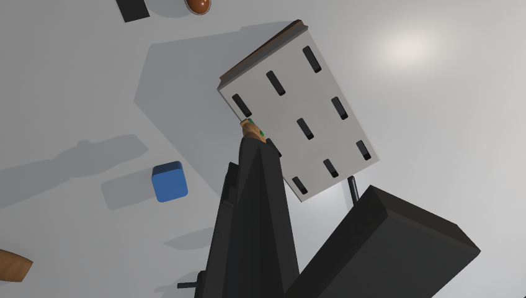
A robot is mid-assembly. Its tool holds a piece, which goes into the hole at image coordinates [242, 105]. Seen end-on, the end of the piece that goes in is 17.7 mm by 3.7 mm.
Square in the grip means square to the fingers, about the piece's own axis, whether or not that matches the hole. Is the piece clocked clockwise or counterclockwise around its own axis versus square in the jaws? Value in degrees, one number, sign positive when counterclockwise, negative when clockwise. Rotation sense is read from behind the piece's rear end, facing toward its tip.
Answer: -29

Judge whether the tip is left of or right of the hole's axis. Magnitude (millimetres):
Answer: right, 10.2 mm

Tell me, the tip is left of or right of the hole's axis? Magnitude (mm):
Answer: right, 10.2 mm

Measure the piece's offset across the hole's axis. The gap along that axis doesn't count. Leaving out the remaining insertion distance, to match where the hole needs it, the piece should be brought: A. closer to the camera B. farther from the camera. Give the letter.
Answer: A

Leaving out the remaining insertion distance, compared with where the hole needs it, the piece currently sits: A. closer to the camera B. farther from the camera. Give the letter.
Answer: B
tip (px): (254, 127)
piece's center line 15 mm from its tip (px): (254, 135)
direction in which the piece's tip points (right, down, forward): [-0.03, -0.43, 0.90]
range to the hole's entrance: 20.5 cm
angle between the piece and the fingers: 0°
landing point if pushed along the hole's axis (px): (254, 122)
